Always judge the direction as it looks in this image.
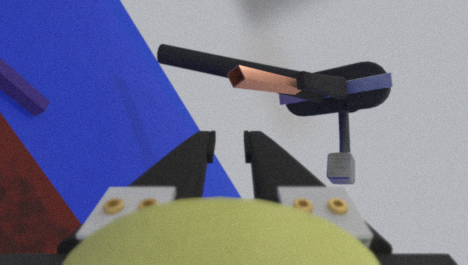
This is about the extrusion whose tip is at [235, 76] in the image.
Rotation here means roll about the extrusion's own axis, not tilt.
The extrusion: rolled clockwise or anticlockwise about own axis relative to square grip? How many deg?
22° anticlockwise
